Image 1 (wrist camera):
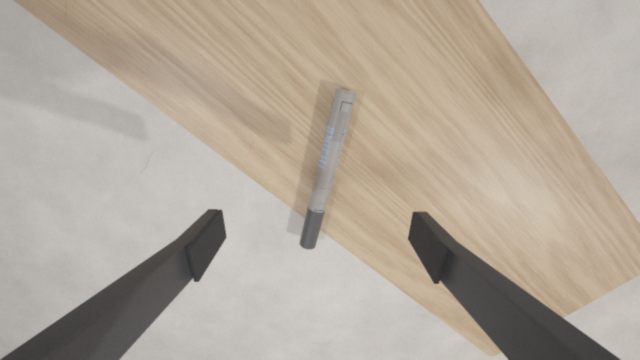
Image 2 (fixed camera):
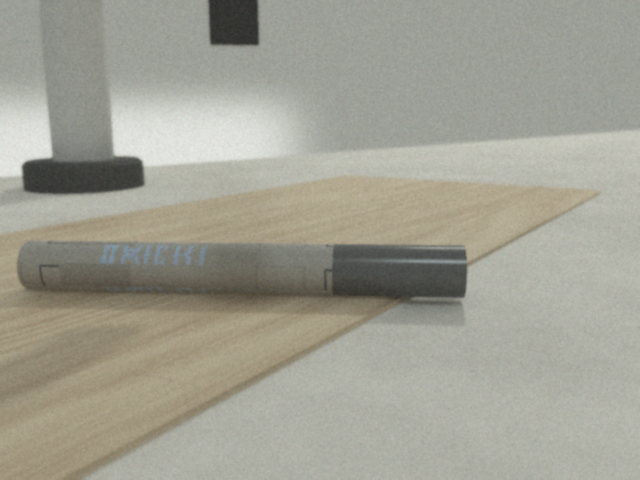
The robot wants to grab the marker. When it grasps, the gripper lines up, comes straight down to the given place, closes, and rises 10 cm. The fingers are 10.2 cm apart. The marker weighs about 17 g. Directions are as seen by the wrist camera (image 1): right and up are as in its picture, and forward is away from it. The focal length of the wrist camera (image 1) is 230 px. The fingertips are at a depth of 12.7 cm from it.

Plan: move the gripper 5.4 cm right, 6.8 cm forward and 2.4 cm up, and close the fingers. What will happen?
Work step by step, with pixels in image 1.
Open fingertips: (322, 179) and (442, 180)
Their height above the table: 0.9 cm
Way in: a finger hits the marker at (321, 191).
Answer: A finger hits the marker on the way in.

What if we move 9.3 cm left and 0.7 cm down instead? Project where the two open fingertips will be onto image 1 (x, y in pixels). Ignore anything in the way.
(56, 237) and (242, 238)

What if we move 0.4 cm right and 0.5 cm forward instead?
(236, 221) and (413, 223)

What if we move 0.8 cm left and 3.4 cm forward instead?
(233, 214) and (379, 215)
